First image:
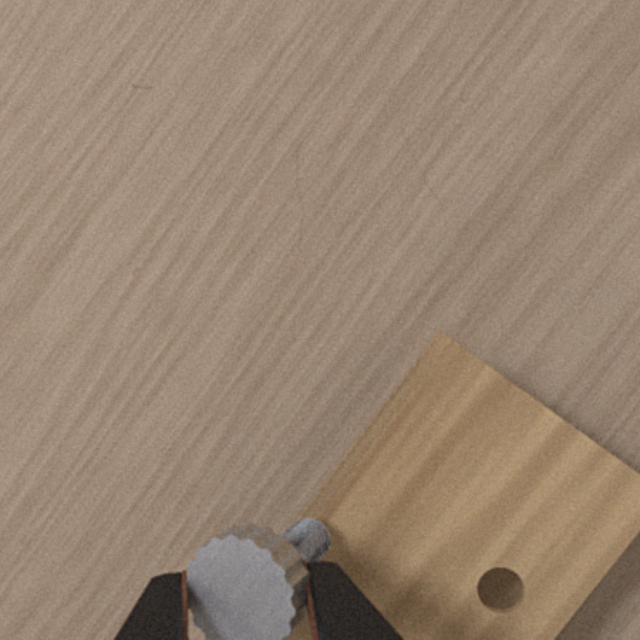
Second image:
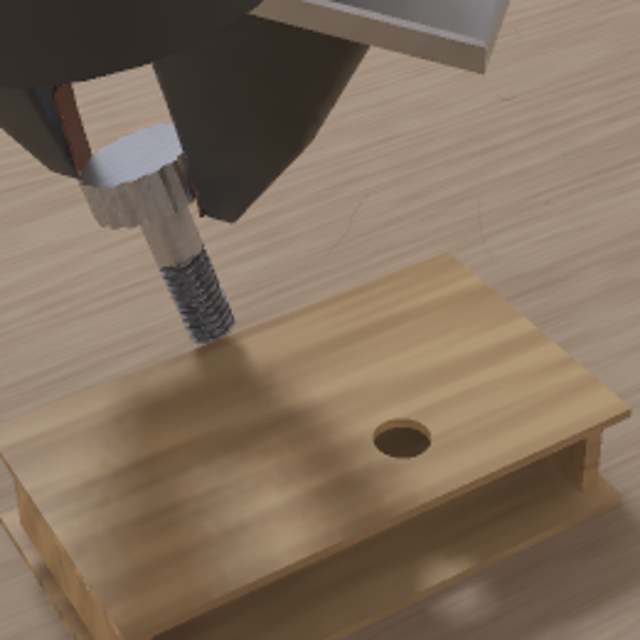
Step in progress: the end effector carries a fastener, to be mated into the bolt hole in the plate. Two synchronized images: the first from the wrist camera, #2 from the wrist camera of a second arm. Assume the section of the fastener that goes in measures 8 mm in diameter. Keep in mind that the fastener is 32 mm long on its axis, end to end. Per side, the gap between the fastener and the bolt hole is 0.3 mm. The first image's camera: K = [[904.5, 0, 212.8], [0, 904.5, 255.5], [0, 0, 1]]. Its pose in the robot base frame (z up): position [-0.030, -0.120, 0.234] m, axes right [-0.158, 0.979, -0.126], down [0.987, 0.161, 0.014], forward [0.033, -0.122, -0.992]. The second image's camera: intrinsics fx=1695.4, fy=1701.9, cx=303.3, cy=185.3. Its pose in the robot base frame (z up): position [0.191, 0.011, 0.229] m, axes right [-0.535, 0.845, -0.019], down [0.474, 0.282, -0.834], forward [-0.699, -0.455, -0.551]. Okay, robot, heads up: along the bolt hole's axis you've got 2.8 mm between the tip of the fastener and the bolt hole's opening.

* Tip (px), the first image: [311, 537]
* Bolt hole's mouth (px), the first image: [500, 590]
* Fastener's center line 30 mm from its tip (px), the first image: [242, 593]
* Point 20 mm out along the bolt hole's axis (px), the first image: [524, 636]
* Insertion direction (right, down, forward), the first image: [0.13, -0.01, 0.99]
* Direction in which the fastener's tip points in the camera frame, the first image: [0.46, -0.01, 0.89]
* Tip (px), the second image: [213, 330]
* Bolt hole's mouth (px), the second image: [402, 438]
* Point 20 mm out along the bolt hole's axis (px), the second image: [404, 329]
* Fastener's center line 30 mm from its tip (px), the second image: [141, 165]
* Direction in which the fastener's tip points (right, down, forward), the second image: [0.33, 0.85, 0.40]
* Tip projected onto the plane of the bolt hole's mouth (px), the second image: [214, 344]
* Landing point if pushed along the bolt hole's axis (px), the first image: [311, 533]

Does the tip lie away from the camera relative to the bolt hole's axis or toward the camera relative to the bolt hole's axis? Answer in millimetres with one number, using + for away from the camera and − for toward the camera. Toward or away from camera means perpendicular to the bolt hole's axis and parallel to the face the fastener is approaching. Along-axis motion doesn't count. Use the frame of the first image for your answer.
-17

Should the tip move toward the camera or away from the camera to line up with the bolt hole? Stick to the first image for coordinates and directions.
Away

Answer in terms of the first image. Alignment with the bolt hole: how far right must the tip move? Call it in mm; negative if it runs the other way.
32

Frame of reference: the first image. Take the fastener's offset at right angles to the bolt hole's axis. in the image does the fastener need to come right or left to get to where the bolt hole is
right

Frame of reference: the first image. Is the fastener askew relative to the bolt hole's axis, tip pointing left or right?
Right

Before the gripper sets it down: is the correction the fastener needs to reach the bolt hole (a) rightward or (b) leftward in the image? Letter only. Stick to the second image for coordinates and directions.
a

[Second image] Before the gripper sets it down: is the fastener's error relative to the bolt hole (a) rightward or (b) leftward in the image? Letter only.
b

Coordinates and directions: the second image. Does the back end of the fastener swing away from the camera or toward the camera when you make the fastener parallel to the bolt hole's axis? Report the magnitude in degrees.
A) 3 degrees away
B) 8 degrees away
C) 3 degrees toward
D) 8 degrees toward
D

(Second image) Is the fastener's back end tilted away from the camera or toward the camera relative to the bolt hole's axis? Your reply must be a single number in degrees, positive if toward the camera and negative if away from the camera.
-8
